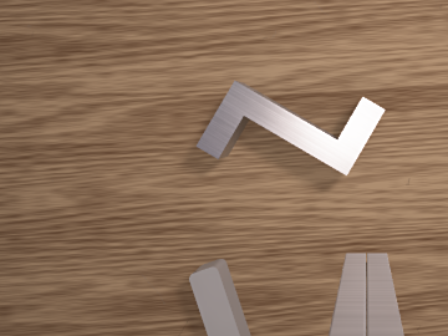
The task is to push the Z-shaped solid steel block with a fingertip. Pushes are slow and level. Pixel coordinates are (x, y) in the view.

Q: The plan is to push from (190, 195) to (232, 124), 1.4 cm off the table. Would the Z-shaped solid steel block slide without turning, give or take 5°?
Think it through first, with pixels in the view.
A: In the view, it goes mostly up.
The center of mass is at (293, 127).
The push's line passes left of the center of mass.
Pushing up, left of the center of mass, turns it clockwise.
Answer: No.
